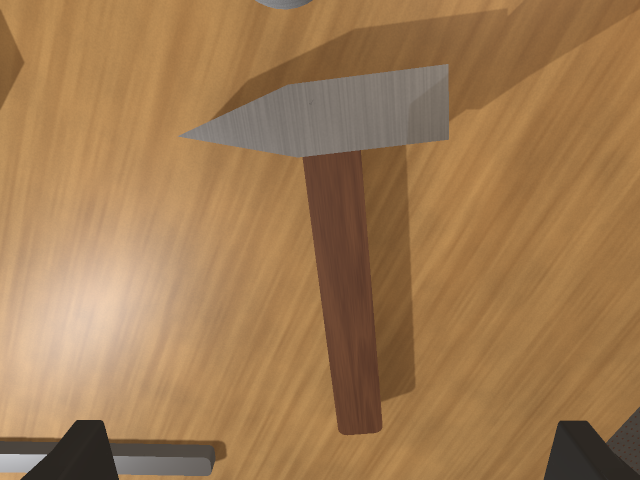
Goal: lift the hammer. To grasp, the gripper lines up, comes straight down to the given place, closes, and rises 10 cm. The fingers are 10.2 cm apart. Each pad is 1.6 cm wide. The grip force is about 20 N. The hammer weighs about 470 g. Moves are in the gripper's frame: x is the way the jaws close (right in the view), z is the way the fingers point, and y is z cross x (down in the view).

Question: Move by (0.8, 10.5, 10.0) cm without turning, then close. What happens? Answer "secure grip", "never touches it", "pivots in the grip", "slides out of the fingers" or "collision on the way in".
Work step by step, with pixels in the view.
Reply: Open fingertips: (254, 437) and (430, 438)
Their height above the table: 0.7 cm
Way in: clear.
Between the pads: nothing. They close 0.8 cm to the side of it.
Answer: never touches it

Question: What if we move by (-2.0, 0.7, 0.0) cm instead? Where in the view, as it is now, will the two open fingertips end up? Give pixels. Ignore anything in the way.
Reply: (36, 470) and (458, 471)

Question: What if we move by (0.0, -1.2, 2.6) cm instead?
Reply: (151, 343) and (506, 342)

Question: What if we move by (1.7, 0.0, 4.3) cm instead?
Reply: (229, 342) and (529, 341)

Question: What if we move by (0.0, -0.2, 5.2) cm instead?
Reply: (188, 323) and (468, 322)
